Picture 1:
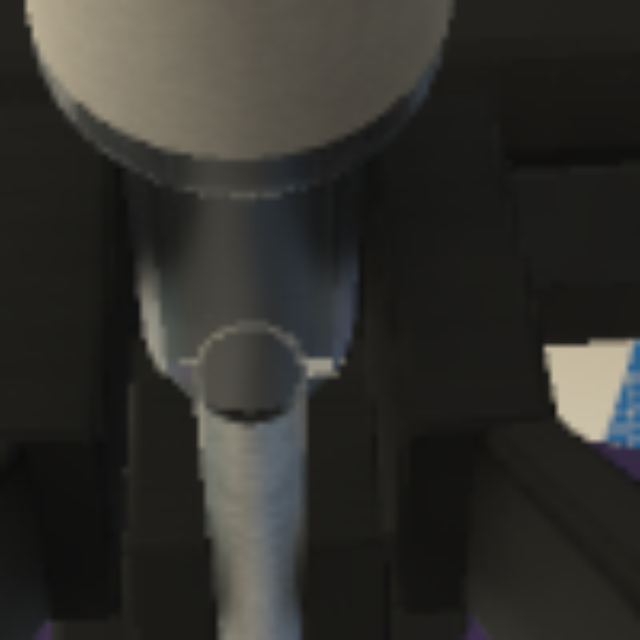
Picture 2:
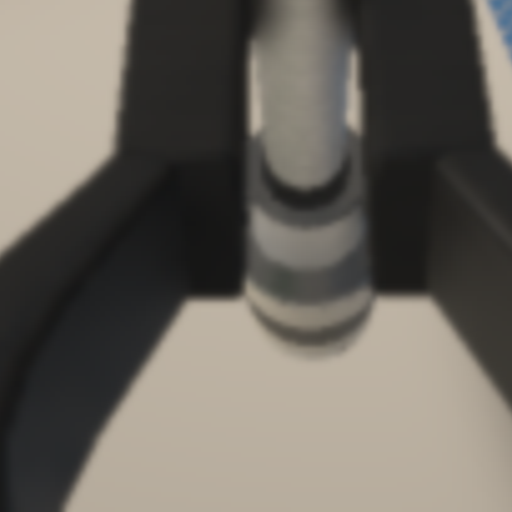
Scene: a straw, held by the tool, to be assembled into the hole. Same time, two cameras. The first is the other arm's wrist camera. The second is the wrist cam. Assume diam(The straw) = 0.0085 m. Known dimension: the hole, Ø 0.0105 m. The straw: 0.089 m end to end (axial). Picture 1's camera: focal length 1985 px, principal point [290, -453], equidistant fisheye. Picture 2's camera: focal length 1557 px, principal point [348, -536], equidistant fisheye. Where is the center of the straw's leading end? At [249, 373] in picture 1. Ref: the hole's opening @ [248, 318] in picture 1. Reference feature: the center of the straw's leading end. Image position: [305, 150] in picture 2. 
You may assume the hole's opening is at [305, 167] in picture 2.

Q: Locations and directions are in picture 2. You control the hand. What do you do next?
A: It's lined up and straight, so slide it straight in.
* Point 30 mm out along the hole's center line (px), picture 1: [252, 469]
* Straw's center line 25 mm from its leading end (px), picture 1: [254, 489]
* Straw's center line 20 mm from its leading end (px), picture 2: [304, 102]
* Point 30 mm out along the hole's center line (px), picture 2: [303, 102]
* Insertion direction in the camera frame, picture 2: [-0.02, 0.62, 0.78]
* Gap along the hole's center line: 10.1 mm
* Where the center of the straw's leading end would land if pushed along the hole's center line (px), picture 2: [305, 169]
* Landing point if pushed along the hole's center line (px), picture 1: [248, 316]
